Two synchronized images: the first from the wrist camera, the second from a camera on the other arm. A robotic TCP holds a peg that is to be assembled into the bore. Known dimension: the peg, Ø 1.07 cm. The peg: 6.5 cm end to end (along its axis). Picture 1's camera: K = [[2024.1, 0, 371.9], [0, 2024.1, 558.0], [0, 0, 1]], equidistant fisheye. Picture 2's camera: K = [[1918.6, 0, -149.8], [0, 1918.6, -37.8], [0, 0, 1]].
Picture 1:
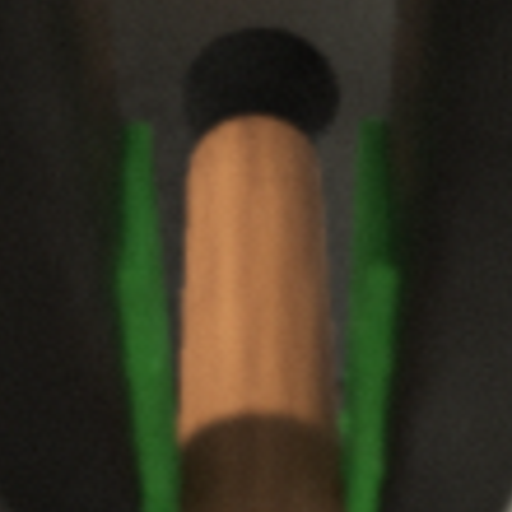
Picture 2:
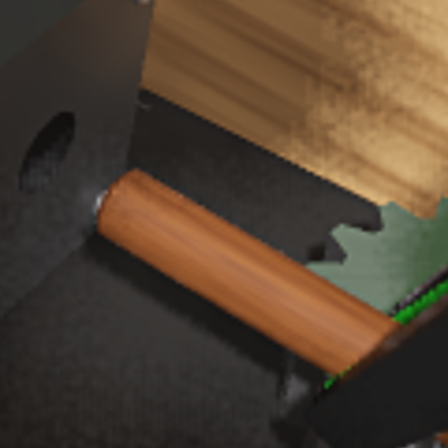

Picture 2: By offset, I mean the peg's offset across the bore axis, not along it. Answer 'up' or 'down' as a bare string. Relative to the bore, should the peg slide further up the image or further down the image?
up
